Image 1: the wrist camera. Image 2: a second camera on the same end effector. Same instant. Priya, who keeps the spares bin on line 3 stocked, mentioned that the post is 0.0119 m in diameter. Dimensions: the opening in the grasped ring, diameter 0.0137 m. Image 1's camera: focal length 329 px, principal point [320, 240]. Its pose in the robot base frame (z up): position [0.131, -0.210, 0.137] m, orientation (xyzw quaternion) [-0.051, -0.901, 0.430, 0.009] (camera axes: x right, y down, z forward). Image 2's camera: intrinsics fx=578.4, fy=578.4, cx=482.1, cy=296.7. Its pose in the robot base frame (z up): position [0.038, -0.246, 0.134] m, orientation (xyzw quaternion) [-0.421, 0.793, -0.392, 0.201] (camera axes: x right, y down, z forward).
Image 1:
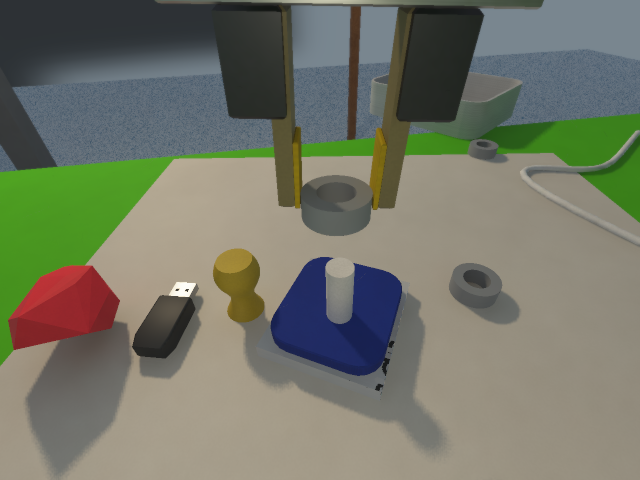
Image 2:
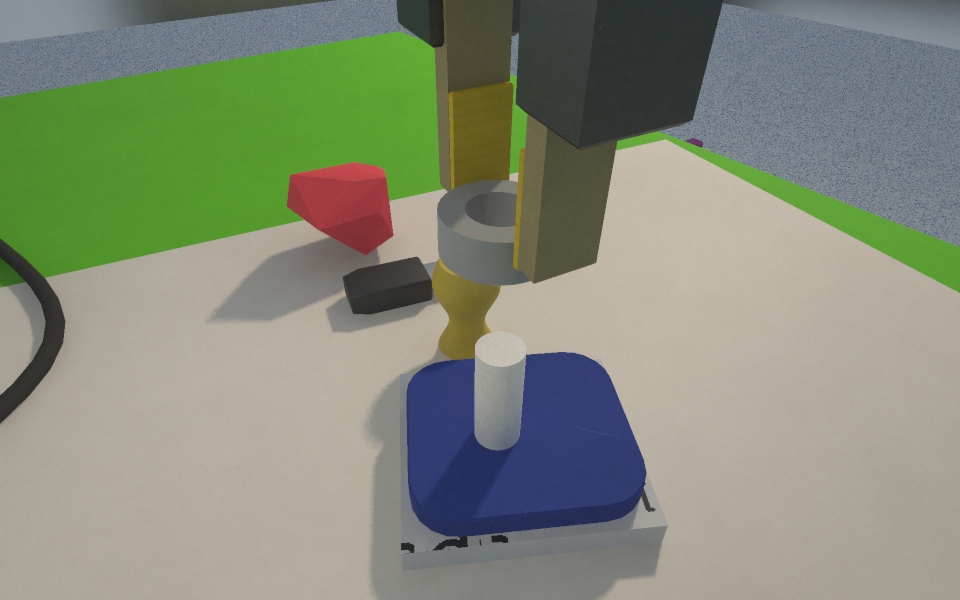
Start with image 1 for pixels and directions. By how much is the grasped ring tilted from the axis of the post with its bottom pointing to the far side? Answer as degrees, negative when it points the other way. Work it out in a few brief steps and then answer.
Bottom at [335, 215]
10 mm back along its center line: [336, 191]
If it were straight, that would be at [336, 191]
The difference has a component of 0.2 px to the far side
At about 1.53 px/mm, that's 0.2 / 1.53 = 0.1 mm
Its upper end leans asin(0.1 / 10) = 1° that way, so its bottom points to the near side
Answer: -1
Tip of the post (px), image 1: [340, 267]
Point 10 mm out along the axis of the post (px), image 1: [340, 248]
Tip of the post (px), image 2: [500, 348]
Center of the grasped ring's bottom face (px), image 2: [497, 250]
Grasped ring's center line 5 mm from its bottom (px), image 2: [499, 229]
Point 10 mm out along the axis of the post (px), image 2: [501, 314]
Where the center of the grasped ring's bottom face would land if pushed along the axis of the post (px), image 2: [494, 344]
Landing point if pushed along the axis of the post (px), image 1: [335, 268]
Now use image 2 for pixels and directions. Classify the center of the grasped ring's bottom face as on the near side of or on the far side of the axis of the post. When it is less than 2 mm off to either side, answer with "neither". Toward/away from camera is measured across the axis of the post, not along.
neither
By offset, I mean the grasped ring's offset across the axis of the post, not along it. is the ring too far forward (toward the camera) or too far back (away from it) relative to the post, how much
too far back, 1.3 mm
